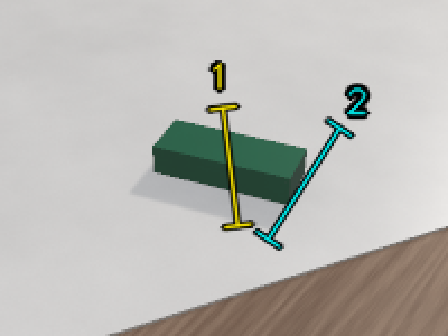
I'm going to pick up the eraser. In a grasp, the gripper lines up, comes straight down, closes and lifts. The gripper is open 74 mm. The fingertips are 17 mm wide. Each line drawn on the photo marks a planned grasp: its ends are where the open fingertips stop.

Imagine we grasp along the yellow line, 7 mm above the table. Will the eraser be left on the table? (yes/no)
no
